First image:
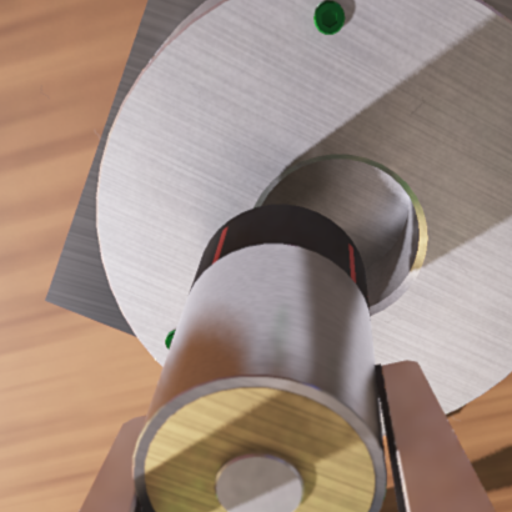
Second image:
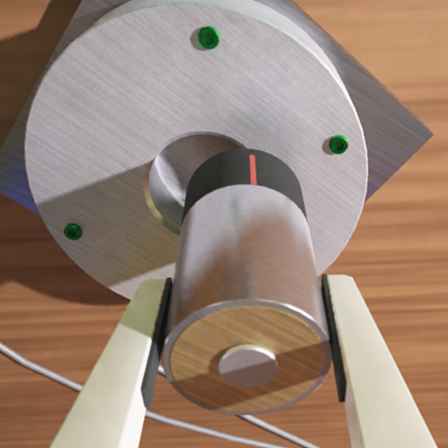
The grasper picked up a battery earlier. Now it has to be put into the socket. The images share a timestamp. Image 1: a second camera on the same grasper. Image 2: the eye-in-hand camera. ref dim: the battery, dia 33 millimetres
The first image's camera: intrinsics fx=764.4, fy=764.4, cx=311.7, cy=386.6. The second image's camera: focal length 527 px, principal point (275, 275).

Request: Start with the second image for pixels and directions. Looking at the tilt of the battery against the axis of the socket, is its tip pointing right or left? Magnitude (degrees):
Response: Left, 1°
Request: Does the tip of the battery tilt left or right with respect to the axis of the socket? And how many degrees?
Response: Left, 1°
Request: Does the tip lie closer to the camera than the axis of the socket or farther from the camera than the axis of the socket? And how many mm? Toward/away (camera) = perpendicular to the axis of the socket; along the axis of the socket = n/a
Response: Closer, 3 mm
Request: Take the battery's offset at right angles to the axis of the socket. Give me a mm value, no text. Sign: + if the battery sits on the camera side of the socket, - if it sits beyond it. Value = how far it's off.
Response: 3
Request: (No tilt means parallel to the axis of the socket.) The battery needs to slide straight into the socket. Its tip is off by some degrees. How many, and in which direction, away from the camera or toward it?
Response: 2 degrees, toward the camera.
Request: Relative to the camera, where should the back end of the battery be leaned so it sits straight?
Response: Toward the camera
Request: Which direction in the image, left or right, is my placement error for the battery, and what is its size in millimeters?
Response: Right, 11 mm
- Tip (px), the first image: (282, 284)
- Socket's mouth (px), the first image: (336, 244)
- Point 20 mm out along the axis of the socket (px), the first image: (341, 289)
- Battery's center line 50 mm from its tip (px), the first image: (265, 434)
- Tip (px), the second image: (244, 201)
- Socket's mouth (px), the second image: (205, 190)
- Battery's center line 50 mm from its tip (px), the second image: (247, 324)
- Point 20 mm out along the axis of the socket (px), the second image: (200, 225)
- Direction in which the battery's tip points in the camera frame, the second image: [-0.06, -0.62, 0.78]
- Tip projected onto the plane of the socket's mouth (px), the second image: (244, 185)
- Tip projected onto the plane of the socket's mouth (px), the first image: (283, 262)
